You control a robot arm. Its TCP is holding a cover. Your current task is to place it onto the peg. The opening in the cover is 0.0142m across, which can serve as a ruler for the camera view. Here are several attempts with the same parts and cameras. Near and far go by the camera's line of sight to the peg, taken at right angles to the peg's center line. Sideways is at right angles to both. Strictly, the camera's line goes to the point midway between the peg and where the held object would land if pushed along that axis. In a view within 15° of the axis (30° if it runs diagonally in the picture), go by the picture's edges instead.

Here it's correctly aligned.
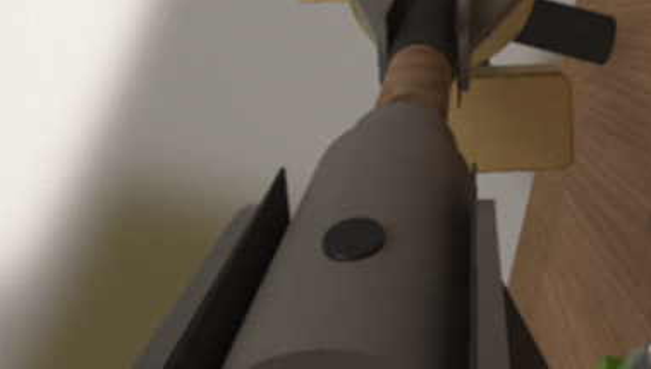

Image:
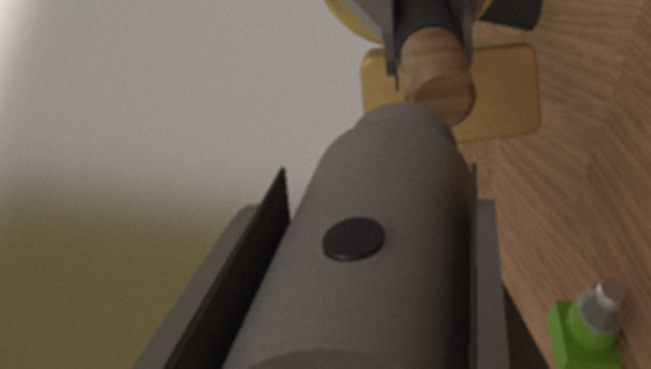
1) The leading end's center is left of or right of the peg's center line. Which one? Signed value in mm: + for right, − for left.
-8.1
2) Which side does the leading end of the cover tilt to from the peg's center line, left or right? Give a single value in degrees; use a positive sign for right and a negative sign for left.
+9
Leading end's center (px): (402, 152)

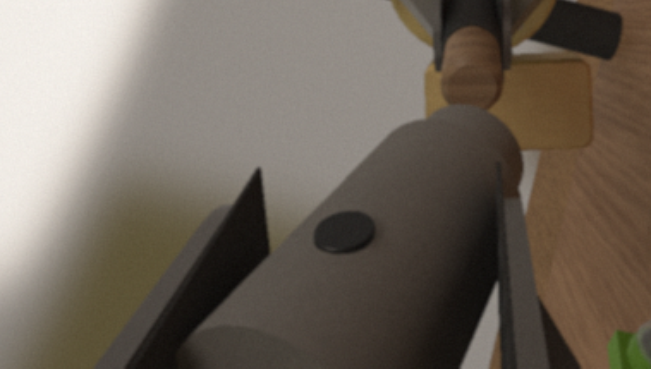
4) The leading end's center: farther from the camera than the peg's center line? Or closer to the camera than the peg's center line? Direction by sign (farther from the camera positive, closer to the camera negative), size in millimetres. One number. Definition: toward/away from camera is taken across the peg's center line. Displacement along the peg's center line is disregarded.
-3.1
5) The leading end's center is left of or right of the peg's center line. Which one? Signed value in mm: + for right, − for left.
-0.2
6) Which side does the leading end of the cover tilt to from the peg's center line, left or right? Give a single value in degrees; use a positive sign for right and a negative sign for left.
+20
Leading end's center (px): (469, 156)

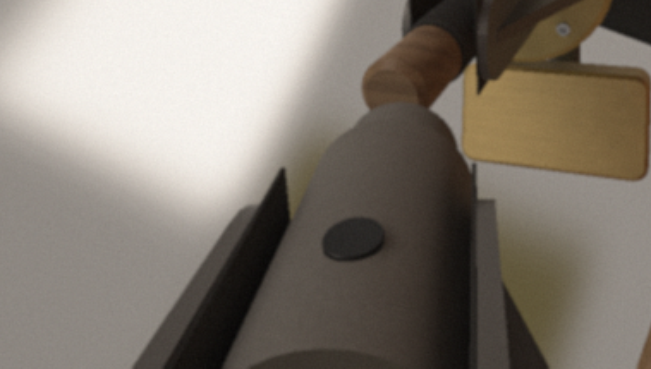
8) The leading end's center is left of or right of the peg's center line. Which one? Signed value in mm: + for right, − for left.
+7.9
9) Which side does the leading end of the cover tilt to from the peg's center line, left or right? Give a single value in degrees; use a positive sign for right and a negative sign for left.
-13
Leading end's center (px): (402, 152)

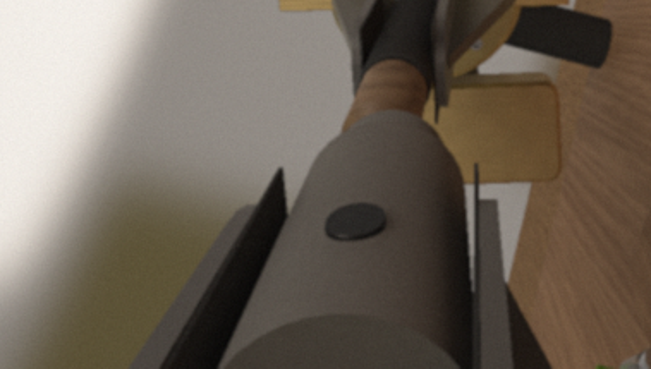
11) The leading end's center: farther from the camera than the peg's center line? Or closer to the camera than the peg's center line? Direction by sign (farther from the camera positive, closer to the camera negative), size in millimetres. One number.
-0.9
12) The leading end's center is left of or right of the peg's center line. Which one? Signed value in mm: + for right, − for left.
+3.1
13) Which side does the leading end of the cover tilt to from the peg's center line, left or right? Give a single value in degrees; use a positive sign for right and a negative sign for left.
-2
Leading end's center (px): (391, 162)

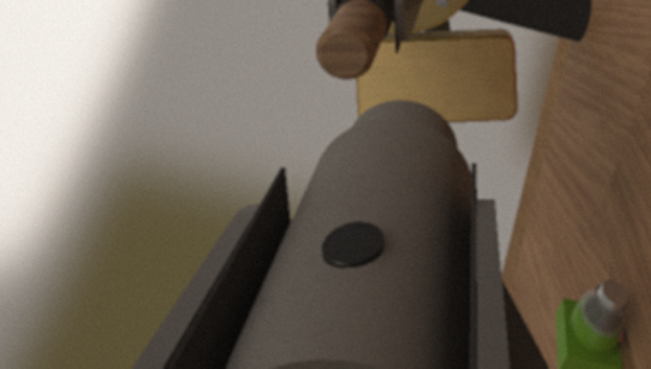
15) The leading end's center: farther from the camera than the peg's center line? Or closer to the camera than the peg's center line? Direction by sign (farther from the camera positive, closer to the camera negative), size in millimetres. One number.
-7.3
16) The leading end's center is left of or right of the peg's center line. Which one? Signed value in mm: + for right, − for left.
+16.9
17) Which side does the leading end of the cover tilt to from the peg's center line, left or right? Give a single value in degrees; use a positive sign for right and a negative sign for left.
0
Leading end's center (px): (402, 150)

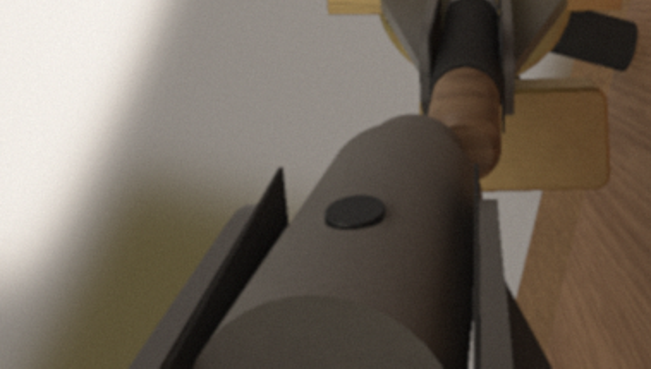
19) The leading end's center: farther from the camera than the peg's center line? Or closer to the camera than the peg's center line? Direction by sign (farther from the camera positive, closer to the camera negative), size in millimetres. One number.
+1.3
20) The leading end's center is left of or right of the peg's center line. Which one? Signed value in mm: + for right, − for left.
-7.5
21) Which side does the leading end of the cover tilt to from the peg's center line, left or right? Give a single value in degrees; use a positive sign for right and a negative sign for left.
+3
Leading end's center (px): (414, 167)

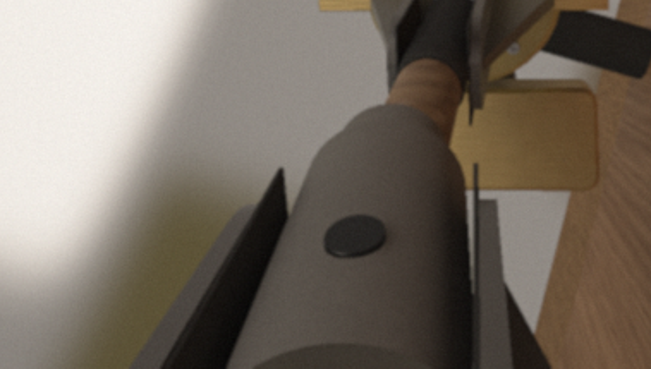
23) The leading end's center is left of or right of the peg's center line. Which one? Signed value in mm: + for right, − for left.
-2.1
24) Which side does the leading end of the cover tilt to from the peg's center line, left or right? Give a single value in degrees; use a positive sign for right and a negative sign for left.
-6
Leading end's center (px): (392, 154)
